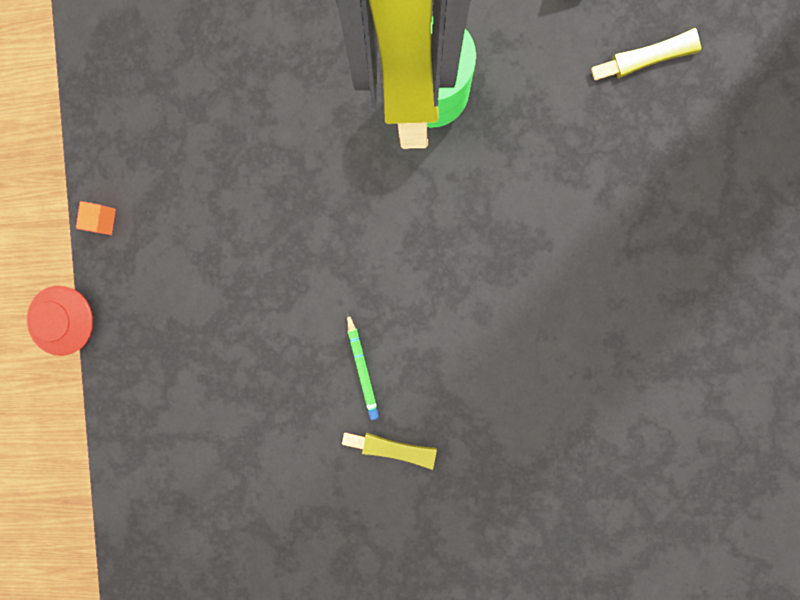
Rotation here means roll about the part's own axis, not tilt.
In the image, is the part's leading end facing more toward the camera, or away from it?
away
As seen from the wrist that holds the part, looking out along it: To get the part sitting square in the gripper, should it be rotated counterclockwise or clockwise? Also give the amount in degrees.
2° counterclockwise
